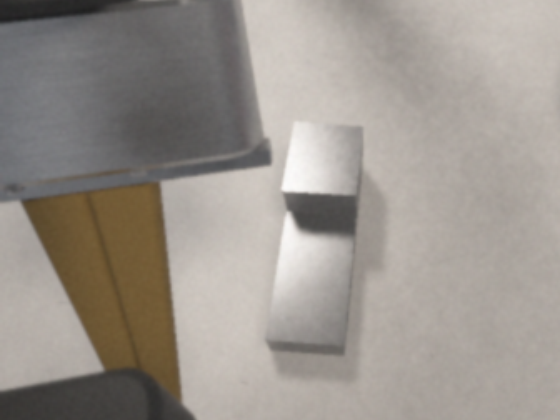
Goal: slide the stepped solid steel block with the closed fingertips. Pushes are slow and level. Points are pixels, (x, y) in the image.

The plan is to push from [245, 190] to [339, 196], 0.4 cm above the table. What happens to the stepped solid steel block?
It slides, and turns clockwise by about 25° (seen from above).

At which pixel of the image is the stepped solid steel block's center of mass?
[321, 218]

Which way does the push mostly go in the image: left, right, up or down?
right
